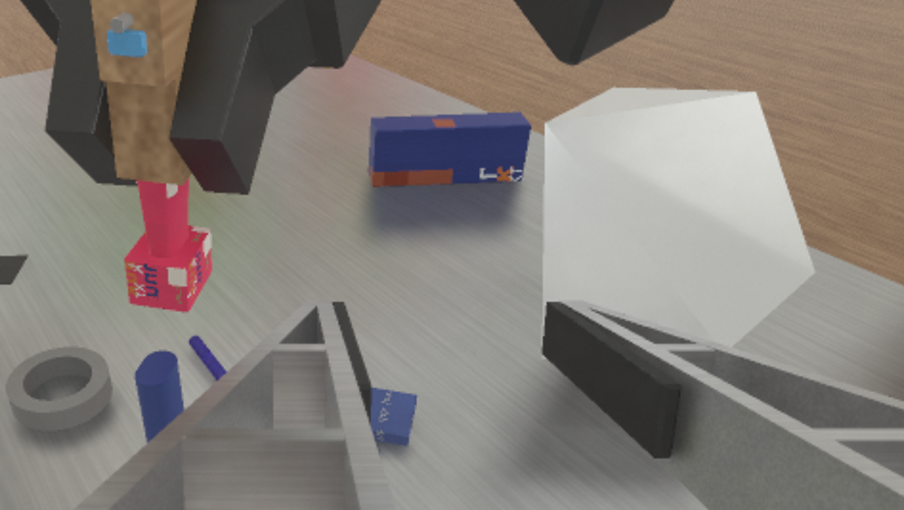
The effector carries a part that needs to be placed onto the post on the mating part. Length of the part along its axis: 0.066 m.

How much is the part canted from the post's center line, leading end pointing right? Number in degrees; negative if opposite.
-3
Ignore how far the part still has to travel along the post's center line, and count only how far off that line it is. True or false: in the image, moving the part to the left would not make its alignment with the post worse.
True
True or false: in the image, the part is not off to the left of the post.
True
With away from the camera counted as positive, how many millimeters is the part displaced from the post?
13.7 mm
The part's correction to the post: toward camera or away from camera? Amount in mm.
Toward camera, 13.7 mm.
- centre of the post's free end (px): (156, 367)
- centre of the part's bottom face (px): (172, 287)
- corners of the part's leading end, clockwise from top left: (157, 262), (213, 270), (188, 313), (127, 304)
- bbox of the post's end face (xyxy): [134, 350, 177, 384]
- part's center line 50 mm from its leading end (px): (154, 49)
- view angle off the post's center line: 51°
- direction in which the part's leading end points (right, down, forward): [-0.02, 0.82, 0.58]
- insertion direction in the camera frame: [0.02, 0.81, 0.58]
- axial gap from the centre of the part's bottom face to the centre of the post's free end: 10.2 mm
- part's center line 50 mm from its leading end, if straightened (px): (140, 50)
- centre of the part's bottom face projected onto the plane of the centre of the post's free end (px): (177, 325)
